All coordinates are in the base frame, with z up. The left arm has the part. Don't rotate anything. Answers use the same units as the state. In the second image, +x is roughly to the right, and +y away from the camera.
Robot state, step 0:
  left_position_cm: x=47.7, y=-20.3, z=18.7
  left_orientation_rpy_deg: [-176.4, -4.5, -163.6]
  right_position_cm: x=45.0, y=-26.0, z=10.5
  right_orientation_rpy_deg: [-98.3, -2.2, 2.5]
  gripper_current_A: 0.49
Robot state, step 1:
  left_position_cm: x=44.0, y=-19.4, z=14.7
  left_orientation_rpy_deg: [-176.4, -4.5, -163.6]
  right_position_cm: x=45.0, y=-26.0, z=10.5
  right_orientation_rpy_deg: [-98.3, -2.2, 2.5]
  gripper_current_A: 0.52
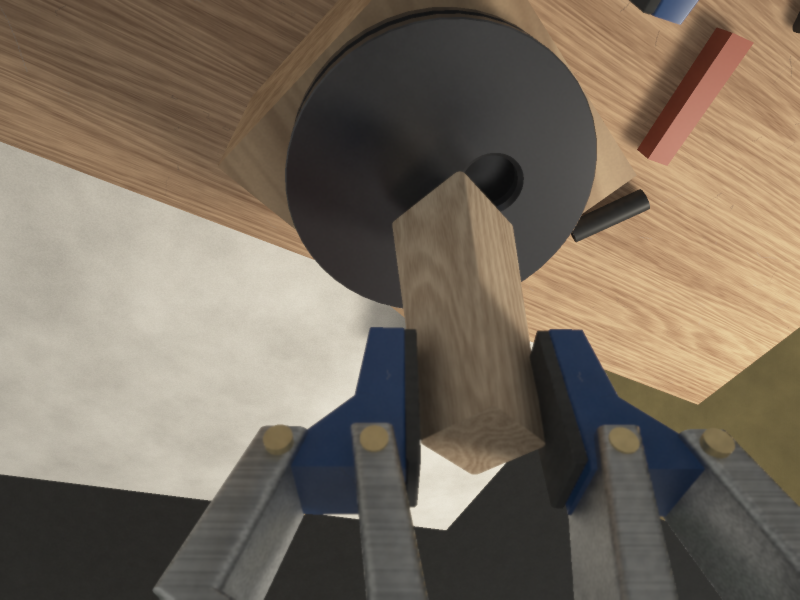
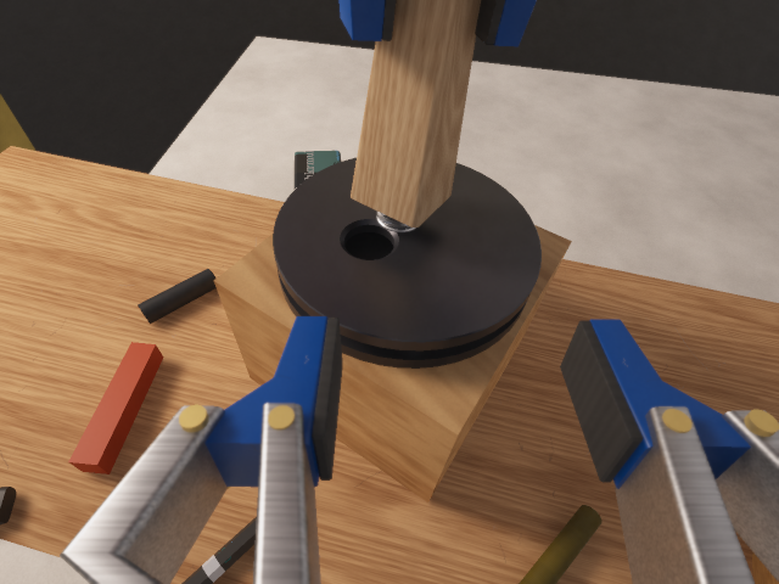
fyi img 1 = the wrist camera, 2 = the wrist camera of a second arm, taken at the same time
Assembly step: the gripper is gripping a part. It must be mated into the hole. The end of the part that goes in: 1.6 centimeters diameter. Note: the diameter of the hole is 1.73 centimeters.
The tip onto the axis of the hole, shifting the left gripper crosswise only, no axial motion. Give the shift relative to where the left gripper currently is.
x=-0.9, y=-1.0, z=0.0
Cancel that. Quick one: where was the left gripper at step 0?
x=47.7, y=-20.3, z=18.7
